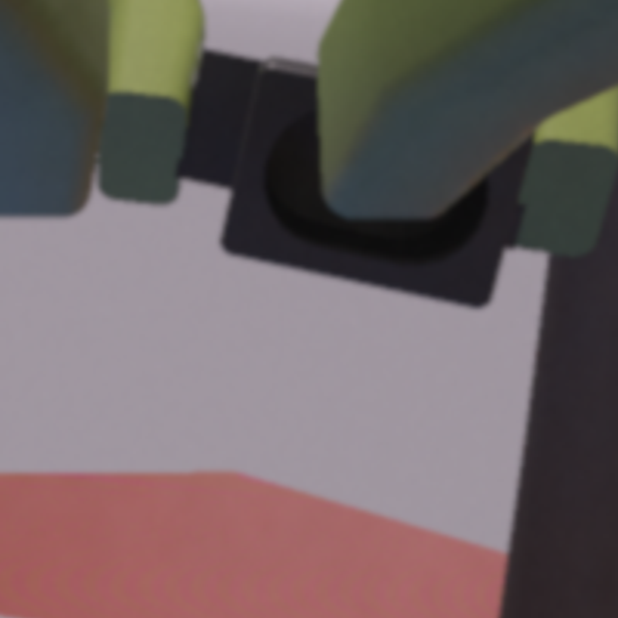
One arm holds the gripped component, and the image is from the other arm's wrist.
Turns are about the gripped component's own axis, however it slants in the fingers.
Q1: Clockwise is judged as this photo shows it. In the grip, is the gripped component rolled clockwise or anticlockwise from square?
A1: Clockwise
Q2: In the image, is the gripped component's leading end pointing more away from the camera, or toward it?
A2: Toward
